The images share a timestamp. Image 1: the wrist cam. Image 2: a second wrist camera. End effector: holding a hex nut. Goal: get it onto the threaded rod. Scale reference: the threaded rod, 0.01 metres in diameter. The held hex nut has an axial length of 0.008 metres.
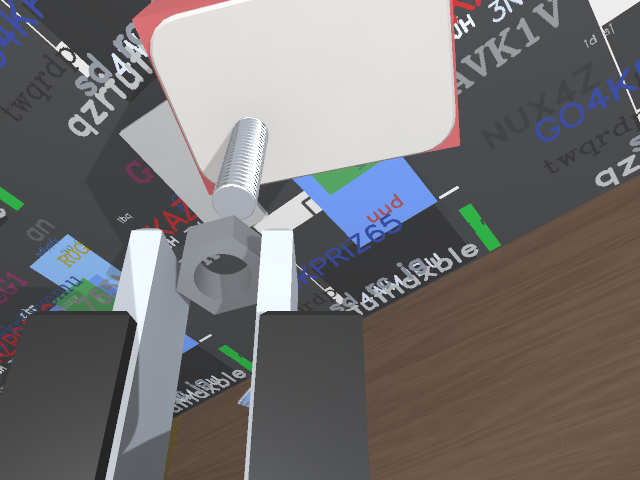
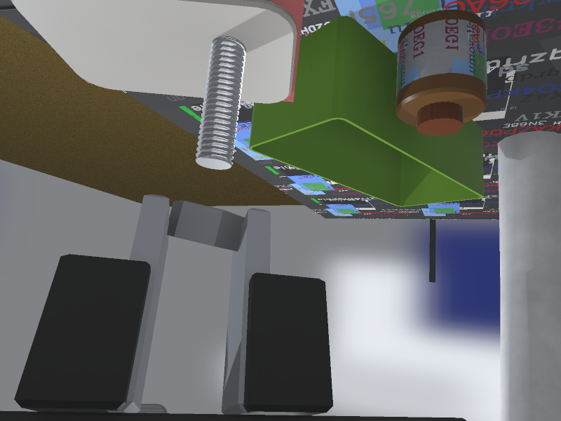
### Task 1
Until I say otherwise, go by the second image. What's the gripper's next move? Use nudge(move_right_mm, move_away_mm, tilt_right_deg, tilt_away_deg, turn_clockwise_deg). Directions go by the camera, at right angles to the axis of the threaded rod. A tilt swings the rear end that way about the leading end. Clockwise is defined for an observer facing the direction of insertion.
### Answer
nudge(-0.5, 3.5, 7, -6, 0)

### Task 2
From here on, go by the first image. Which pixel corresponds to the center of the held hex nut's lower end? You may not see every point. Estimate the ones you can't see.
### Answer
(225,253)

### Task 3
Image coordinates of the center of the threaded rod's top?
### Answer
(233,203)

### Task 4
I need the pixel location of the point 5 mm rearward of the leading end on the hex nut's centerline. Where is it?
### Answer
(224,267)

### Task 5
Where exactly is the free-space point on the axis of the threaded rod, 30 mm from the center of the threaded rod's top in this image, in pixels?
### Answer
(209,302)

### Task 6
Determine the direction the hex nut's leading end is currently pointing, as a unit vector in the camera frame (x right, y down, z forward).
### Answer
[-0.12, -0.53, 0.84]

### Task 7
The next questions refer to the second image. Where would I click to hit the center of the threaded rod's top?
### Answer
(213,164)

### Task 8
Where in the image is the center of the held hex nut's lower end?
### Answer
(209,209)

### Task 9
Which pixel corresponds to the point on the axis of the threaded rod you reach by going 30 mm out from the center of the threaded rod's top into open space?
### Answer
(198,280)

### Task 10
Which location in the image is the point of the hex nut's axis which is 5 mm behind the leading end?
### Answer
(204,228)

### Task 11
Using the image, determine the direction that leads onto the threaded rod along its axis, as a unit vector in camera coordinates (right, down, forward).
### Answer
[0.09, -0.98, 0.20]

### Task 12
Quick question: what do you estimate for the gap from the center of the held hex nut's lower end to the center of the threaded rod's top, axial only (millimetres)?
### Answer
12.7 mm

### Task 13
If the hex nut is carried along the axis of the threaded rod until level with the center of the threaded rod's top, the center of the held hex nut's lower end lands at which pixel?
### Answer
(216,160)

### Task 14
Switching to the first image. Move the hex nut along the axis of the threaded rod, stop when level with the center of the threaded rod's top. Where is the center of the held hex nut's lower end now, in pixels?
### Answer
(233,216)
